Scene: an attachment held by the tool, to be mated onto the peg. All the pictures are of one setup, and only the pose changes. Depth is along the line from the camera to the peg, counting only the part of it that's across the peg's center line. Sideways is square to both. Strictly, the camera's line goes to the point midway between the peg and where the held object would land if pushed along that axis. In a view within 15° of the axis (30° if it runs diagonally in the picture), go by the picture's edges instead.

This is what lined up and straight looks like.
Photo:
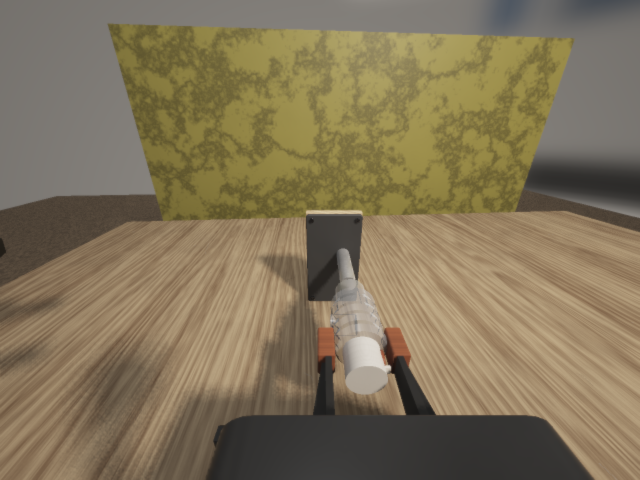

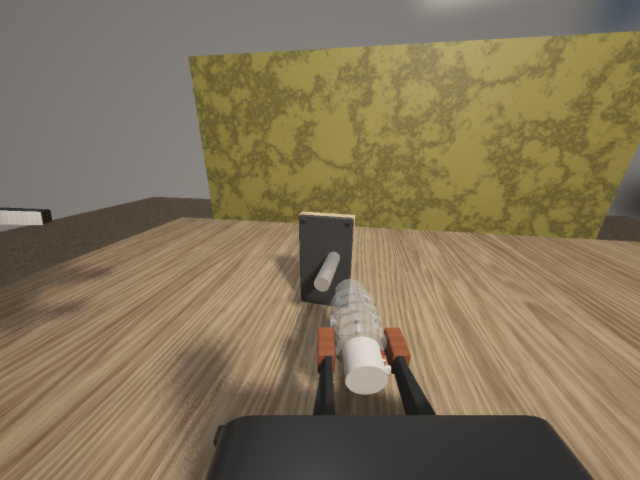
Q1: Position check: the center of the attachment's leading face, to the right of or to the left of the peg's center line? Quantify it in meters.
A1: 0.0231 m right
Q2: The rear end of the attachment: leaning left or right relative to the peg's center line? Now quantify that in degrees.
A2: 14° right
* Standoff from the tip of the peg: 0.0029 m

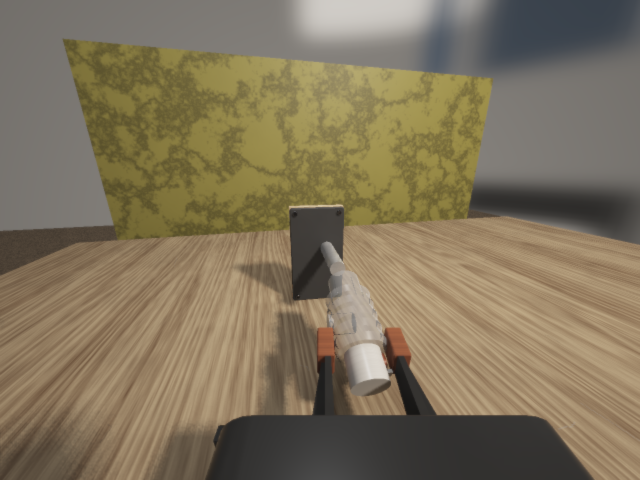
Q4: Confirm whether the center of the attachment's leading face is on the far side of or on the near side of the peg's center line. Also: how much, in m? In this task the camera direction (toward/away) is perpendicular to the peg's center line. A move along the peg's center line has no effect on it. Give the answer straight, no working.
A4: 0.0014 m to the far side
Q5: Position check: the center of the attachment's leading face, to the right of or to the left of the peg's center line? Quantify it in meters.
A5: 0.0007 m left
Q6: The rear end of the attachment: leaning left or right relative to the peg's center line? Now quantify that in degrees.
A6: 10° left
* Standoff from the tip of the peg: 0.0186 m

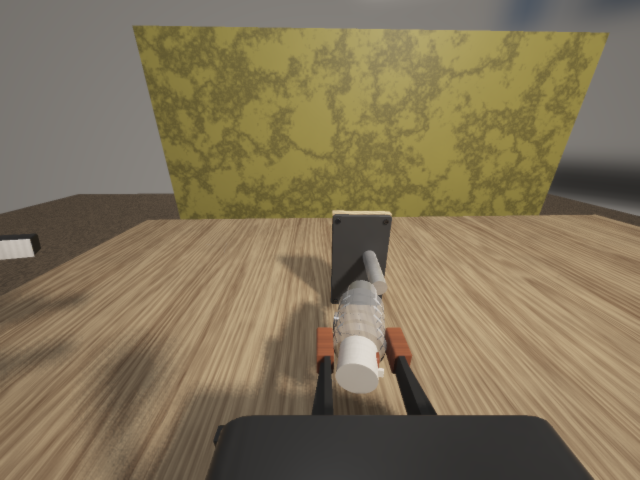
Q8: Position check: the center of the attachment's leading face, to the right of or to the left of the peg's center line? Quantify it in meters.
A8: 0.0139 m left
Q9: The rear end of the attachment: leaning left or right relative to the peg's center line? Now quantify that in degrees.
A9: 8° left
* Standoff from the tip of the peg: 0.0021 m

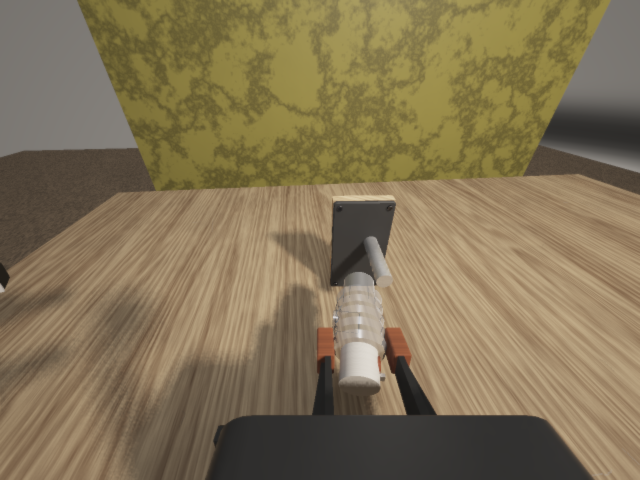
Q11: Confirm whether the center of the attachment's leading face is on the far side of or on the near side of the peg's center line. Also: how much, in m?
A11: 0.0085 m to the near side
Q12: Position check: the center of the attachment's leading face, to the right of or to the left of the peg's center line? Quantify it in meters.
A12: 0.0195 m left
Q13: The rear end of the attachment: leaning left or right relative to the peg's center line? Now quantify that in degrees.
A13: 9° left
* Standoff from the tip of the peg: 0.0025 m

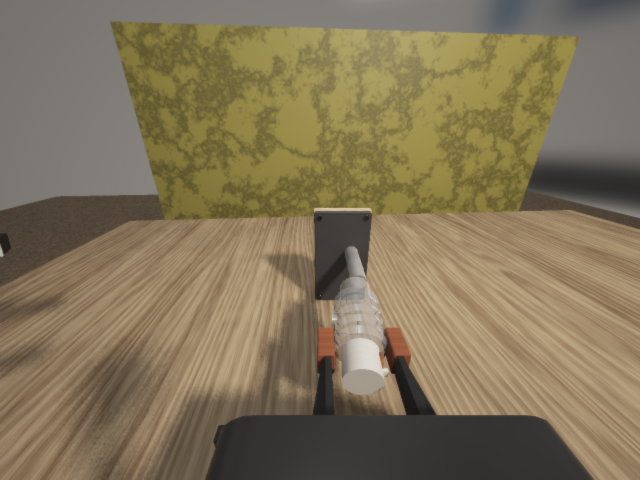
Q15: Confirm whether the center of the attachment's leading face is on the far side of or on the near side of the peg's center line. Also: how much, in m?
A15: 0.0001 m to the far side
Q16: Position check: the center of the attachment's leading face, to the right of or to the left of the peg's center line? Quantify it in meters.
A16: 0.0047 m left
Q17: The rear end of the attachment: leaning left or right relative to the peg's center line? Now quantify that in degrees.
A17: 5° left
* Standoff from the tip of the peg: 0.0072 m

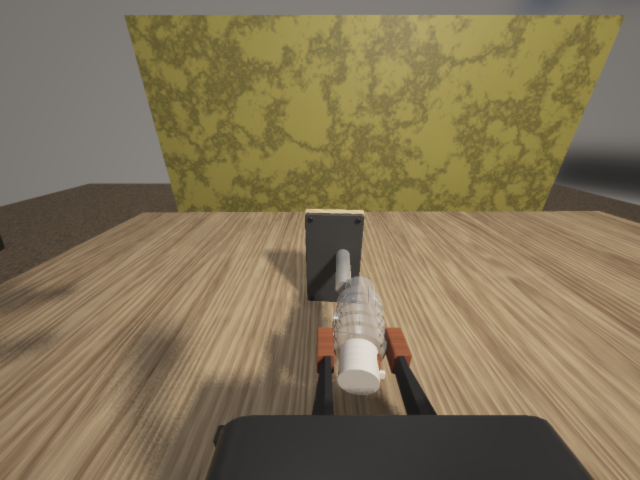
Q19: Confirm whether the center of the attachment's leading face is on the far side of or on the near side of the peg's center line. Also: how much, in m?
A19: 0.0005 m to the near side
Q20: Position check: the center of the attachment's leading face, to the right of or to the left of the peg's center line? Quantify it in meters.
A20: 0.0127 m right
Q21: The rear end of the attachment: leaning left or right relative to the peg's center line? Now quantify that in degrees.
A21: 5° left
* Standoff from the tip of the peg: 0.0012 m

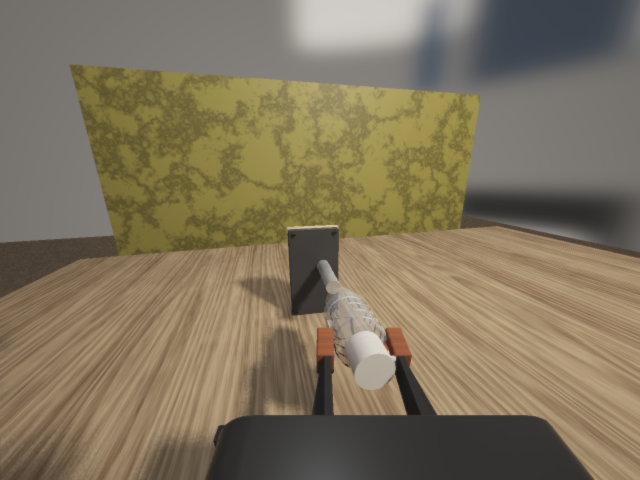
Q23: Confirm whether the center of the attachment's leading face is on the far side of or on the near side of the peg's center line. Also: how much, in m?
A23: 0.0018 m to the near side
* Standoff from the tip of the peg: 0.0257 m
